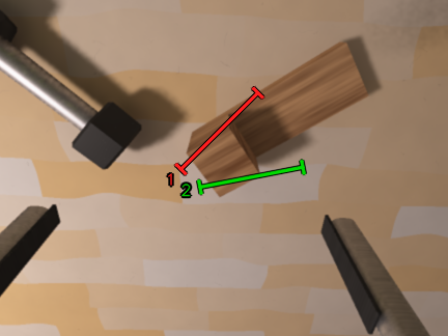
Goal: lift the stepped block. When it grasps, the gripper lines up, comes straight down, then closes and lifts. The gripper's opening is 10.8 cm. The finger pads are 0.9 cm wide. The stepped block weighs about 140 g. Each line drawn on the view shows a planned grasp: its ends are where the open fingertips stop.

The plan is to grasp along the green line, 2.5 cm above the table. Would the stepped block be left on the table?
Yes
